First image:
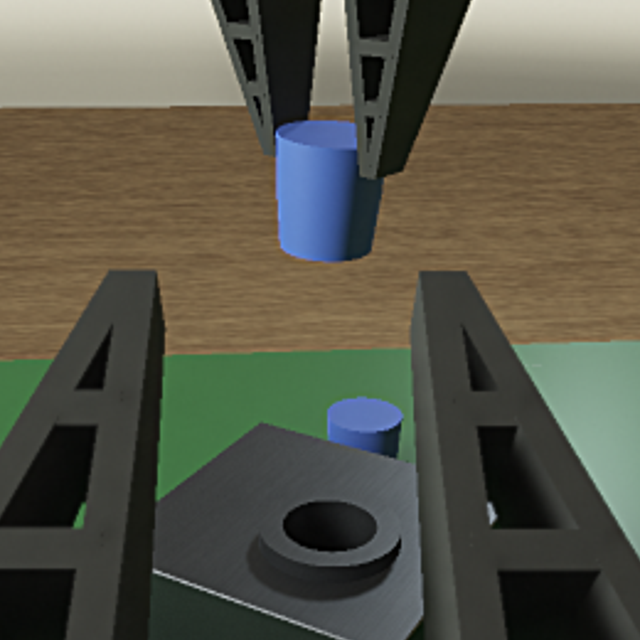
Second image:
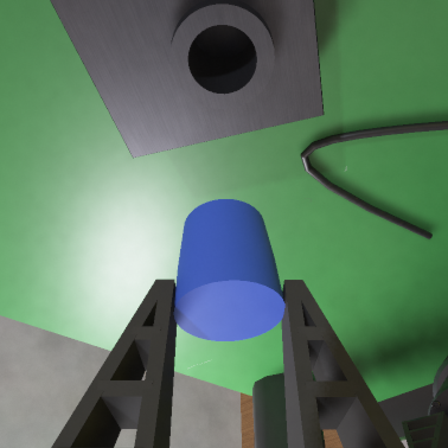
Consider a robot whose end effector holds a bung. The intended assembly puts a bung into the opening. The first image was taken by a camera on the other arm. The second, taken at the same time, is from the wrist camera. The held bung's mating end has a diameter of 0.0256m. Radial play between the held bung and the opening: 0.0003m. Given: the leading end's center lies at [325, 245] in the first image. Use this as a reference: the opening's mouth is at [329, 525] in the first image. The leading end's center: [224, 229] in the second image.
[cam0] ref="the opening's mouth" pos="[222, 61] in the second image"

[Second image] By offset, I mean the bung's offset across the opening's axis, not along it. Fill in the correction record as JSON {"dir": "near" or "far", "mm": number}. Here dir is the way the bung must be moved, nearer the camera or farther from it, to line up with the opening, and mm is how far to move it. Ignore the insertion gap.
{"dir": "near", "mm": 4.6}
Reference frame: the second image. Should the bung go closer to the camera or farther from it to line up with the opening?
Closer
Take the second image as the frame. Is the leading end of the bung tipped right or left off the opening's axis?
Left
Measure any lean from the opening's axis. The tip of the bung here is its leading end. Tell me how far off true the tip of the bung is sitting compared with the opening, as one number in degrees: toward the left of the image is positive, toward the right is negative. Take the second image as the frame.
2°
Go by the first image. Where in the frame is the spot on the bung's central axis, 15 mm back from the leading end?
[329, 187]
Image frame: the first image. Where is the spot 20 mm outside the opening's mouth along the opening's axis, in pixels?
[331, 461]
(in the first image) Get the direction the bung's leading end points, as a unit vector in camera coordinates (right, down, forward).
[-0.05, 0.93, 0.37]
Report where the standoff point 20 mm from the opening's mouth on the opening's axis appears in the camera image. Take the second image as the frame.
[222, 90]
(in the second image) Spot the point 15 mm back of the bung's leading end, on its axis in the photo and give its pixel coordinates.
[227, 271]
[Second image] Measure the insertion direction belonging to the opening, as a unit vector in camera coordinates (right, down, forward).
[-0.02, -0.81, 0.58]
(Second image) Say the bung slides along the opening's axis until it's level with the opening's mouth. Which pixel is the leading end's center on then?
[222, 73]
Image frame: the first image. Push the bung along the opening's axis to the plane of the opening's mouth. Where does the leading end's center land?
[318, 531]
